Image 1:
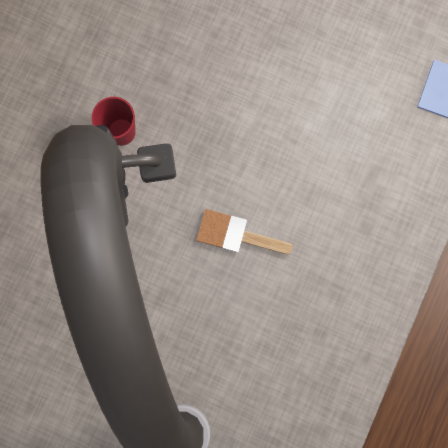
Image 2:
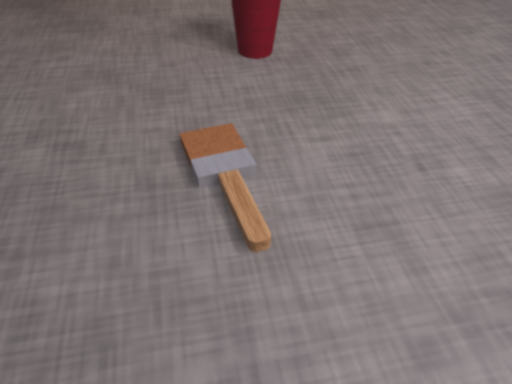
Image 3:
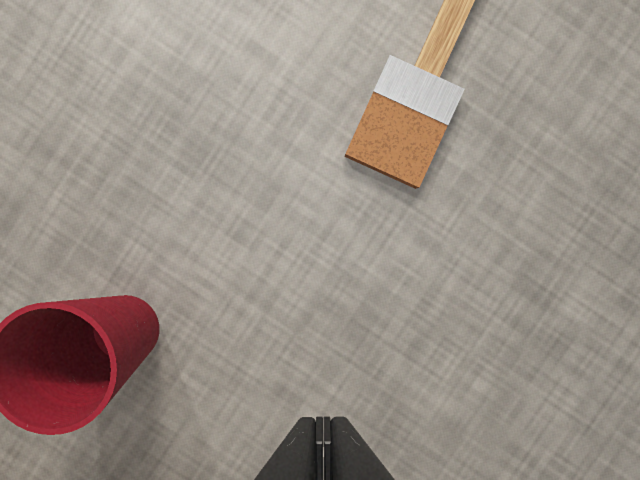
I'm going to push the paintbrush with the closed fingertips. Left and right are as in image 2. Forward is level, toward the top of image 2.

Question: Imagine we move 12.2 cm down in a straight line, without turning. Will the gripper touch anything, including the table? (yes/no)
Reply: no
